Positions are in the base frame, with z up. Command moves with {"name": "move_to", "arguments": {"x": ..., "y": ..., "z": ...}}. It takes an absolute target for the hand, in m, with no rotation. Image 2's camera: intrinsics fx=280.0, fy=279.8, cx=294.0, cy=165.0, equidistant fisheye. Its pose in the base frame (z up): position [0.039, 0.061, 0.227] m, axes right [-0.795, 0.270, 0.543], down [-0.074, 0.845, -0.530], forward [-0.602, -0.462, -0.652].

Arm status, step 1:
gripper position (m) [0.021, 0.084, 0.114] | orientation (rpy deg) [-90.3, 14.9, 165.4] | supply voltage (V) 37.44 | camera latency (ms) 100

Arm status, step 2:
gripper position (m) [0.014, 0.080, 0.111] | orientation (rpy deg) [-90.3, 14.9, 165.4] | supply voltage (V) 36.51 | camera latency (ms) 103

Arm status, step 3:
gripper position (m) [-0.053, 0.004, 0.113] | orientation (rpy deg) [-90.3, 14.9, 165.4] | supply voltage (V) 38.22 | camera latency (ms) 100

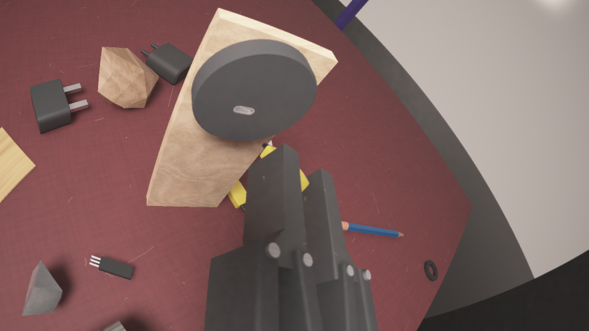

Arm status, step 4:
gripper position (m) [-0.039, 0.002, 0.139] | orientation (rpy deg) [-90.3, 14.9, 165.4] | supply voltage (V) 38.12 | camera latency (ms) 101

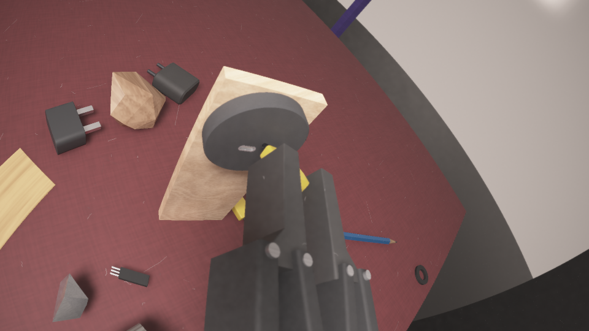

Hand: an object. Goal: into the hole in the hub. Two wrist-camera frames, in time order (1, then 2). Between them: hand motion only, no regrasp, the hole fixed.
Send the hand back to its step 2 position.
{"name": "move_to", "arguments": {"x": 0.014, "y": 0.080, "z": 0.111}}
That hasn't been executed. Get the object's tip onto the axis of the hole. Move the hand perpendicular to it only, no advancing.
{"name": "move_to", "arguments": {"x": -0.031, "y": 0.002, "z": 0.132}}
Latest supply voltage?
38.12 V
